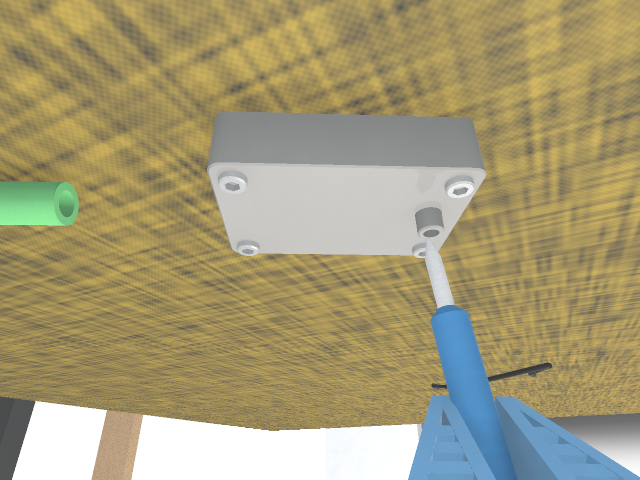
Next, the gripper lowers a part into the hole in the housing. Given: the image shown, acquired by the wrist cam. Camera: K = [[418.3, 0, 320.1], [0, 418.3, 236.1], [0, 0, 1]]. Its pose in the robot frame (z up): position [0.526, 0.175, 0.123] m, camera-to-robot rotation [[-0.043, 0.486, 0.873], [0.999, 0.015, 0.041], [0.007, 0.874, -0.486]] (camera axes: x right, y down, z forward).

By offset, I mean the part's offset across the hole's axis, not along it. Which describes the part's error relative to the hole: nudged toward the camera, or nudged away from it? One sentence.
It's nudged toward the camera.
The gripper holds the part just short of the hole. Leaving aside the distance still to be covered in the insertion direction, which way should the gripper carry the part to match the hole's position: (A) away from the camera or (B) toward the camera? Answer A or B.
A
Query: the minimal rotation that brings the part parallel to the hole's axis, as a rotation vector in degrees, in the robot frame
[6, 0, 0]
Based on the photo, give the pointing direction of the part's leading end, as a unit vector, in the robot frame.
[0.01, -0.11, -0.99]
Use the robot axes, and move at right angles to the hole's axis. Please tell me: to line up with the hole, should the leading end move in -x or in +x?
+x
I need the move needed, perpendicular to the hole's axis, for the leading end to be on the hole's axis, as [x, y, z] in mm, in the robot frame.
[4.4, 2.7, 0.0]
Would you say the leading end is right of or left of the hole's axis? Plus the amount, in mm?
1 mm left
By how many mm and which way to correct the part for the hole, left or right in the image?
1 mm right
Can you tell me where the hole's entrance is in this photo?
(431, 233)
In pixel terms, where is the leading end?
(427, 237)
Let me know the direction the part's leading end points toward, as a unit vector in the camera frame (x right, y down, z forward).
[-0.12, -0.87, 0.48]
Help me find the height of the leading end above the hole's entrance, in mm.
4
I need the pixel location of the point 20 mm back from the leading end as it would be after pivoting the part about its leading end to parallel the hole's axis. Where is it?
(439, 318)
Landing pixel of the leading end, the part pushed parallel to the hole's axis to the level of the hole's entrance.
(425, 224)
